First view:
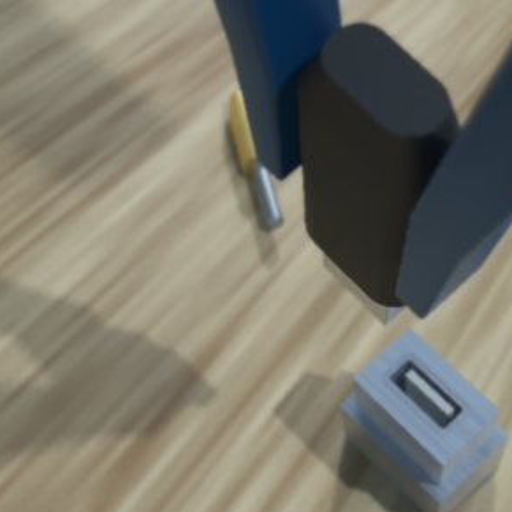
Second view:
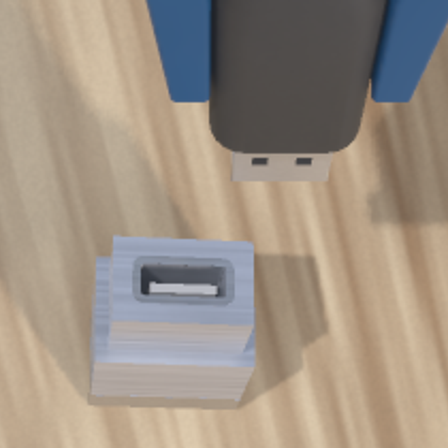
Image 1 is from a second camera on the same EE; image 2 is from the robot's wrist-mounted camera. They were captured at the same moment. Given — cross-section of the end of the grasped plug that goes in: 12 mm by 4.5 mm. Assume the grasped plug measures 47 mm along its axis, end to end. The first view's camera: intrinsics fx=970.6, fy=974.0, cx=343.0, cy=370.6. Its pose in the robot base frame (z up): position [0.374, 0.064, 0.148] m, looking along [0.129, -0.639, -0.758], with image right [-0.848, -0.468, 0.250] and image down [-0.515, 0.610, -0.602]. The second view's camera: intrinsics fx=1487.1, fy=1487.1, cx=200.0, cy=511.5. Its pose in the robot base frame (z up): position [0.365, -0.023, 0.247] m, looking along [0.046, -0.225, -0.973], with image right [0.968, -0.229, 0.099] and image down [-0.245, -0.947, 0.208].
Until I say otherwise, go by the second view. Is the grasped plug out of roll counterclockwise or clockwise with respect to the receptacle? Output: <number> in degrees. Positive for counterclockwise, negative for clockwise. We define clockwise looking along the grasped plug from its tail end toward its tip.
0
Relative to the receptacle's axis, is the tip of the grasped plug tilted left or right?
right
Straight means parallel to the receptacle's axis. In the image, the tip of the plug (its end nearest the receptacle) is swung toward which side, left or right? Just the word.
right
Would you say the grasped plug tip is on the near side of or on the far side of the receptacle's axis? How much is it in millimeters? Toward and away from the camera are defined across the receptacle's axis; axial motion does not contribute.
far side, 5.9 mm
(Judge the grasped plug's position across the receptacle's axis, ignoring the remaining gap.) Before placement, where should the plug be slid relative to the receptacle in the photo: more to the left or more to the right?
It should be slid more to the left.
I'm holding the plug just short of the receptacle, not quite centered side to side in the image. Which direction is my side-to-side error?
Rightward.
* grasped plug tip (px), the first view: (365, 284)
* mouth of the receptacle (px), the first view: (425, 394)
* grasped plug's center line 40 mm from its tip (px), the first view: (380, 124)
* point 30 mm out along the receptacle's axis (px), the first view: (431, 315)
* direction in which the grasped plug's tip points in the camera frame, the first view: [-0.01, 0.28, 0.96]
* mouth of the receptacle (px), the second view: (183, 280)
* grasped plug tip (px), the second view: (279, 165)
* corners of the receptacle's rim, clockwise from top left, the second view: (141, 263), (226, 266), (226, 298), (140, 294)
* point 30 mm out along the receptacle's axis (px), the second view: (207, 193)
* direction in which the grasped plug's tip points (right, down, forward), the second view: [0.00, 0.22, 0.97]
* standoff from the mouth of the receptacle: 31.3 mm
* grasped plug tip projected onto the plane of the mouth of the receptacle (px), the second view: (244, 260)
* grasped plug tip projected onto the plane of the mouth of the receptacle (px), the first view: (371, 371)
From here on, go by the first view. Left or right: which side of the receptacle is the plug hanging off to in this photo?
left
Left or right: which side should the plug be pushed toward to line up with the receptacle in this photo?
right
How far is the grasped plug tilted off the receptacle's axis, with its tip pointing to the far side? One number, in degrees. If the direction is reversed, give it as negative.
5
